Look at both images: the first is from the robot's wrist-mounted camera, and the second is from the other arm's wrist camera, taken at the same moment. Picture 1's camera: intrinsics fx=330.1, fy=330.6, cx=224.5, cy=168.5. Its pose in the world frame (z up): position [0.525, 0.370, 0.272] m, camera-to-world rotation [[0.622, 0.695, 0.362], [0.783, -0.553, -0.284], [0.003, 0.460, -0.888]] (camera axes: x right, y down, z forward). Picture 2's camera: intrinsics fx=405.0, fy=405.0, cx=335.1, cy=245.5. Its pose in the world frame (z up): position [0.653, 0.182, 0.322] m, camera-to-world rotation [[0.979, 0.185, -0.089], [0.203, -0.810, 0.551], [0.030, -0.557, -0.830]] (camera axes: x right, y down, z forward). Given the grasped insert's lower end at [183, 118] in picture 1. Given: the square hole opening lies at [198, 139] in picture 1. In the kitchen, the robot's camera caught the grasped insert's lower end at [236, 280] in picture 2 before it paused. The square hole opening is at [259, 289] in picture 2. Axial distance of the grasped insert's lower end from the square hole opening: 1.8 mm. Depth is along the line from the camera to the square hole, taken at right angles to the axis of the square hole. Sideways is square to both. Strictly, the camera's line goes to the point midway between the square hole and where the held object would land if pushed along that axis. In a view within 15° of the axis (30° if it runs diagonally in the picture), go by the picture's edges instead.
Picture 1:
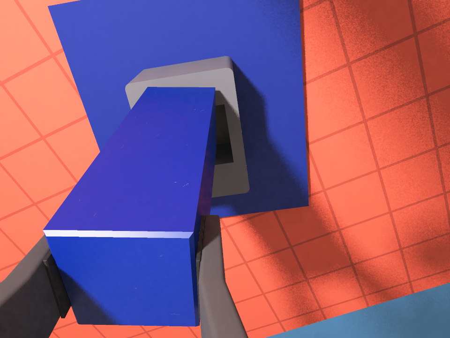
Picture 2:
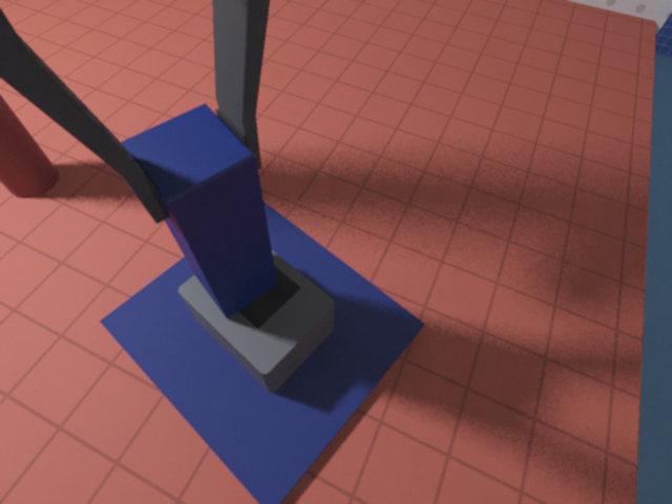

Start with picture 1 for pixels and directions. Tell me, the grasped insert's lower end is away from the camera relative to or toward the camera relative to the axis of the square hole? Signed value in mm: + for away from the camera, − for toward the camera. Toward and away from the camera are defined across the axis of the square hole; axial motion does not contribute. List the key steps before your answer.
Picture 1: tip at [183, 118], square hole at [198, 139]
Picture 2: tip at [236, 280], square hole at [259, 289]
Let g be the gap along the axis, d the offset away from picture 1's camera, and s the offset to the right in picture 1
s ≈ -12.6 mm
In picture 1 it looks -11.5 mm out along the axis: 0.38 g + 0.92 d + 0.07 s = -11.5
In picture 2 it looks 10.7 mm out along the axis: 0.48 g - 0.87 d + 0.08 s = 10.7
Solving: g = 2.0 mm, d = -12.4 mm
Answer: -12.4

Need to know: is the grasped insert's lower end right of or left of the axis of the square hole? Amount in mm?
Left, 12.6 mm

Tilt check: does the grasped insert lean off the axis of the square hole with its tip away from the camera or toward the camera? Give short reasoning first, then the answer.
If it were straight, the grasped insert would be seen about 20° from end-on
It's seen about 24° from end-on
Its tail end leans 24 - 20 = 4° away from the camera, so its tip points toward the camera
Answer: Toward

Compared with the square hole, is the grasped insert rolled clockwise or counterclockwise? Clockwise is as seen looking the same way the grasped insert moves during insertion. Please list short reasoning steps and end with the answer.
Across its tip, its midline runs from [153, 117] to [214, 118]
Matched to the square hole, that would run from [154, 122] to [213, 114]
So it's rolled about 9° clockwise
Answer: Clockwise

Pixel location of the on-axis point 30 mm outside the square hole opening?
[195, 158]

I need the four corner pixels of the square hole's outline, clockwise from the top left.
[160, 114], [224, 104], [233, 162], [175, 170]

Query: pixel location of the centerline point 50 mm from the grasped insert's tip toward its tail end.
[171, 155]

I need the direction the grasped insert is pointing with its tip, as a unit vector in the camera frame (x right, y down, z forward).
[0.02, -0.51, 0.86]

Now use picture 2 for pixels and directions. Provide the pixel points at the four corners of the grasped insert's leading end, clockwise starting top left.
[197, 276], [244, 247], [275, 284], [227, 317]

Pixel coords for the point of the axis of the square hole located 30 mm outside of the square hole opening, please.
[253, 268]

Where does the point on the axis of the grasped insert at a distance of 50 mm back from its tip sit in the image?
[223, 245]

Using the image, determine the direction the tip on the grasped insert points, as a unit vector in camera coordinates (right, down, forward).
[-0.05, 0.50, 0.86]

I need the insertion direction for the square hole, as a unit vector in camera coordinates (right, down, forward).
[-0.03, 0.56, 0.83]

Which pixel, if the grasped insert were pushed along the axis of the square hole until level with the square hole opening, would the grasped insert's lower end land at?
[237, 281]

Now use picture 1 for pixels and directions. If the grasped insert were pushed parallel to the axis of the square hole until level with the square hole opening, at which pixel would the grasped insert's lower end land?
[184, 117]

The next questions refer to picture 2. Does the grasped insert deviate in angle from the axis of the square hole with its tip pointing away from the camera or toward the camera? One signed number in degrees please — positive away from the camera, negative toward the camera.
4

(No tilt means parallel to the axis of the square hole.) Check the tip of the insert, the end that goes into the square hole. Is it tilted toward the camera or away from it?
Away from it
